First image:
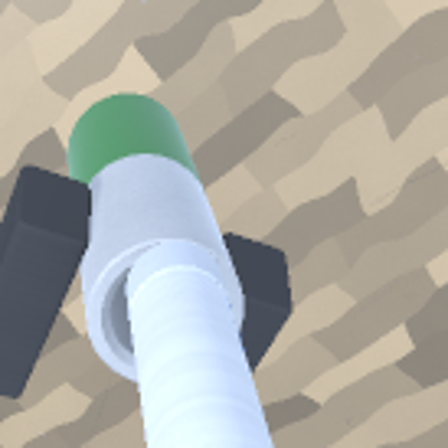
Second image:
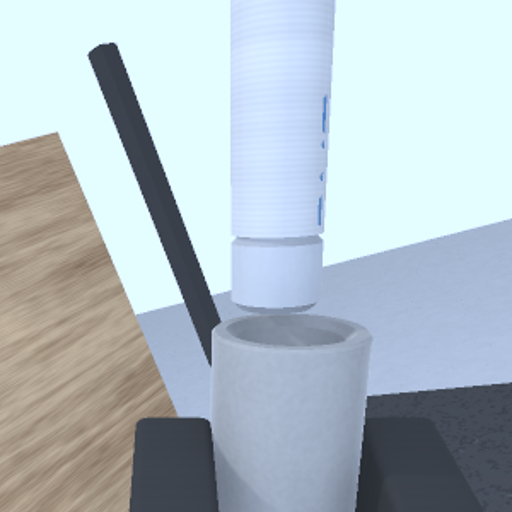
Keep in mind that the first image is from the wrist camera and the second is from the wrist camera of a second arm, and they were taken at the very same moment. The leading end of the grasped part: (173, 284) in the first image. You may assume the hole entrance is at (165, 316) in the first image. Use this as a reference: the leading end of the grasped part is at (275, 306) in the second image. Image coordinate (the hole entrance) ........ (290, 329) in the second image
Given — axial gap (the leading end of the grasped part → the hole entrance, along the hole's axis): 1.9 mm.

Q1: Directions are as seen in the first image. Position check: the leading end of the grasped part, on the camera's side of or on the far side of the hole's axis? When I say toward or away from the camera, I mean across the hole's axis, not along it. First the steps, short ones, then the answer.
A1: The first image: leading end at (173, 284), hole at (165, 316)
The second image: leading end at (275, 306), hole at (290, 329)
Let g be the gap along the axis, d the offset away from the first image's camera, and s the offset to the right in the first image
s ≈ 1.8 mm
In the first image it looks -3.2 mm out along the axis: 0.43 g + 0.9 d - 0.01 s = -3.2
In the second image it looks 2.8 mm out along the axis: 0.97 g - 0.16 d + 0.17 s = 2.8
Solving: g = 1.8 mm, d = -4.4 mm
So: Camera's side
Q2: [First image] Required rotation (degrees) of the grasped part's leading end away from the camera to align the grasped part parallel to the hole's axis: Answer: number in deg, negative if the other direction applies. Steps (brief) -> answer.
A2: If it were straight, the grasped part would be seen about 24° from end-on
It's seen about 24° from end-on
Its back end leans 24 - 24 = 0°
So: 0
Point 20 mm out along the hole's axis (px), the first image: (185, 397)
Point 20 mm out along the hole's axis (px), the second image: (300, 147)
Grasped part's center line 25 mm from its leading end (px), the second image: (280, 81)
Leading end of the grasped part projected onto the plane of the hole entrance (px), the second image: (274, 321)
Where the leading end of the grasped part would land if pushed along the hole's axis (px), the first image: (171, 277)
